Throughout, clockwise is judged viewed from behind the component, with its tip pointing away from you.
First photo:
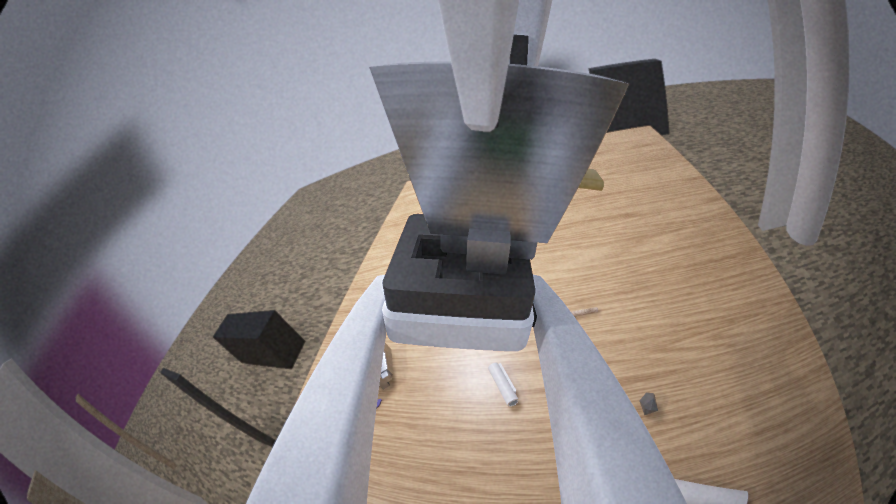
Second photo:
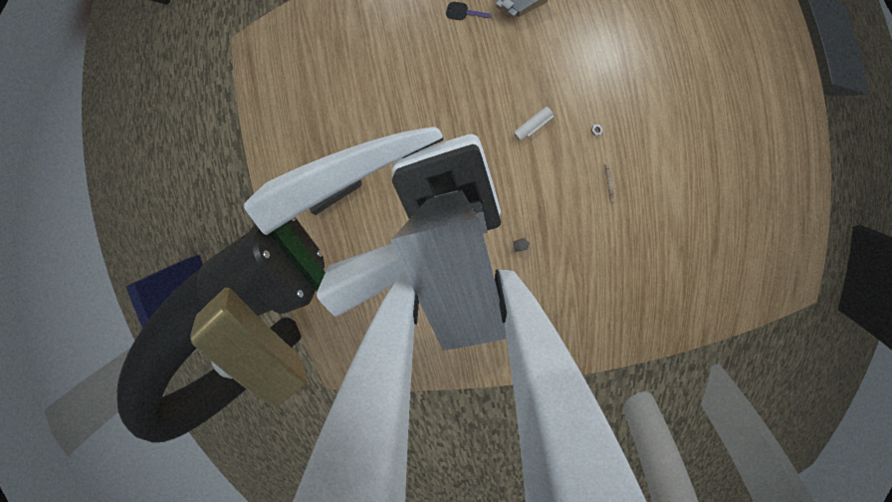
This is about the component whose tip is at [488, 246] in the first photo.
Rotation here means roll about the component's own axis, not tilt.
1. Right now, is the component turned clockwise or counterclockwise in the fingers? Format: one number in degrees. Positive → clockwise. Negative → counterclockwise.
-15
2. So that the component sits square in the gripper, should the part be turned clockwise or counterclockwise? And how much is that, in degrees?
Clockwise, 15 degrees
